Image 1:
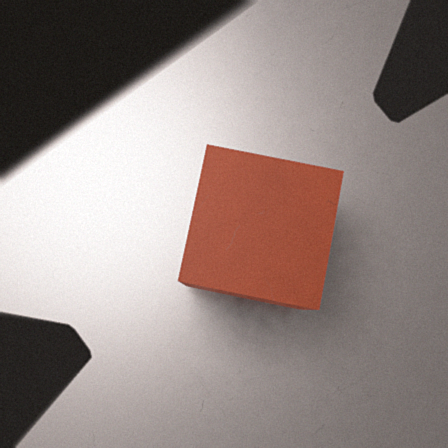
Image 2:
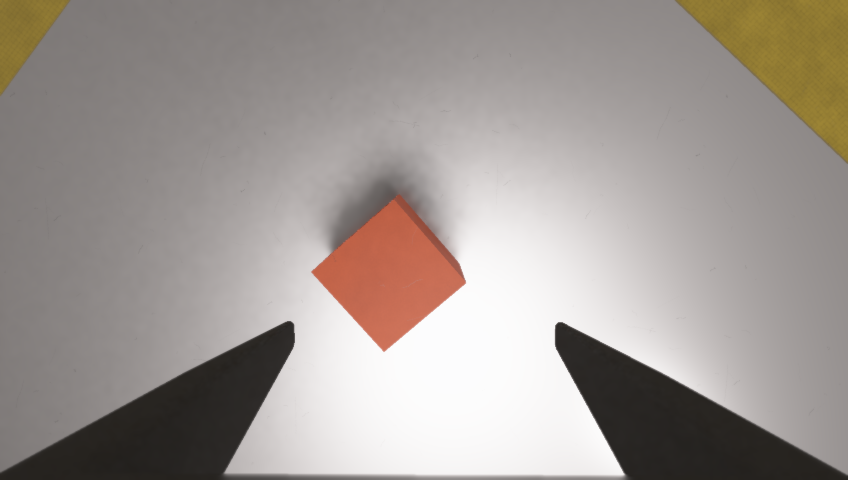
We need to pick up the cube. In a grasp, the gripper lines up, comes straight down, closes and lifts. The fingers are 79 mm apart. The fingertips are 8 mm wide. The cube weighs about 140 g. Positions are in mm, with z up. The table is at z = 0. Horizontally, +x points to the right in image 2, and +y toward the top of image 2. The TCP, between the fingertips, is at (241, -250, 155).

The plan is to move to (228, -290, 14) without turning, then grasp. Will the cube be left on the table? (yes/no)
yes
